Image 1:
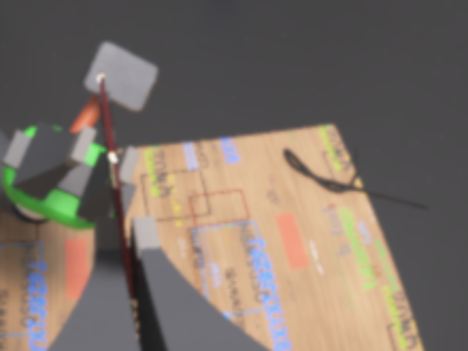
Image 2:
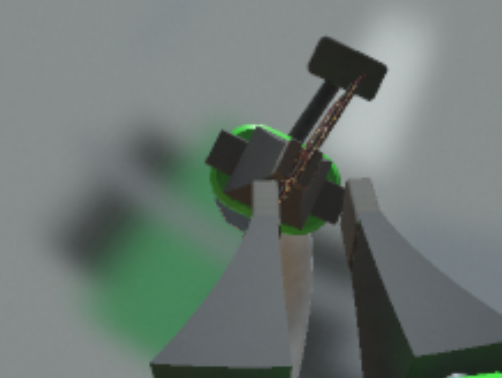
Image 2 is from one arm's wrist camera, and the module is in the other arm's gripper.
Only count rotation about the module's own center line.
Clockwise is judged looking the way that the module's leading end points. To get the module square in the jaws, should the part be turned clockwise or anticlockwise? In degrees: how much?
clockwise, 9 degrees
